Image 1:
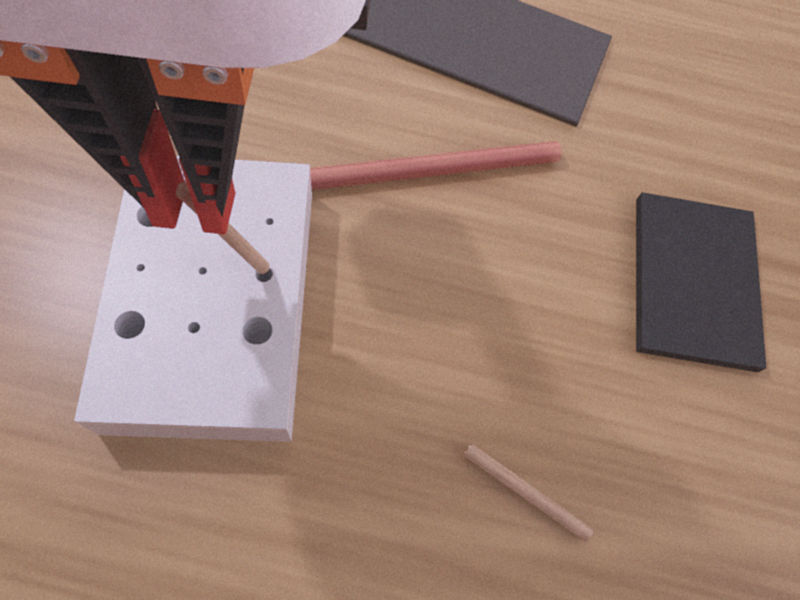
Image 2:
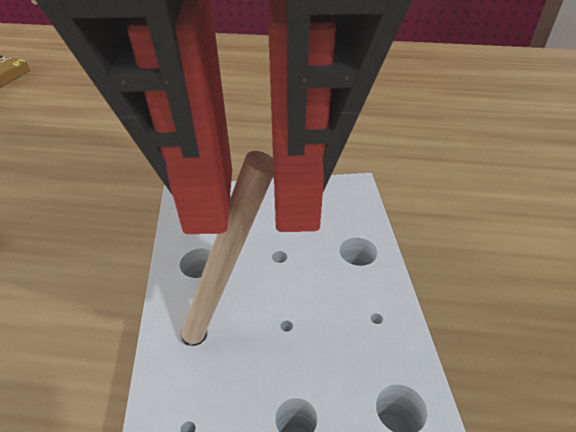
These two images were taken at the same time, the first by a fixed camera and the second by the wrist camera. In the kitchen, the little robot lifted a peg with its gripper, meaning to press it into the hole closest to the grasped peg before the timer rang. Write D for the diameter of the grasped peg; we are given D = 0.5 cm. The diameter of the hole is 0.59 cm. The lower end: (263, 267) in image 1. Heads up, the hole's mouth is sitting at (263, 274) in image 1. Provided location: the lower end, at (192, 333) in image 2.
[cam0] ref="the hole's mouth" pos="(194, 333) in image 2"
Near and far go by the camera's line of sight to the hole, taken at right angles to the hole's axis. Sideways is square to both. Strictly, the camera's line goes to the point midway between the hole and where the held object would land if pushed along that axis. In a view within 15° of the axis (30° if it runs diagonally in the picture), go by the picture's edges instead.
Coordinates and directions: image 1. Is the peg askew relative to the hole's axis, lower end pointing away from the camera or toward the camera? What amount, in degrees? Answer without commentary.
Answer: Toward, 8°

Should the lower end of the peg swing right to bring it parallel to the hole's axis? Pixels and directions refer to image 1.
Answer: No

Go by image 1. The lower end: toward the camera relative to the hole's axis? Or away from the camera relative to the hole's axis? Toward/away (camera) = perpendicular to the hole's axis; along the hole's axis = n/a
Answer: Away
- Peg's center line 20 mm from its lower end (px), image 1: (234, 239)
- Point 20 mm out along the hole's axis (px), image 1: (256, 247)
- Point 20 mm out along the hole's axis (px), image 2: (179, 278)
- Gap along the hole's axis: 2 mm
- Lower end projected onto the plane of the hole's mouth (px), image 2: (194, 339)
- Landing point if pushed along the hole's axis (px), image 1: (263, 270)
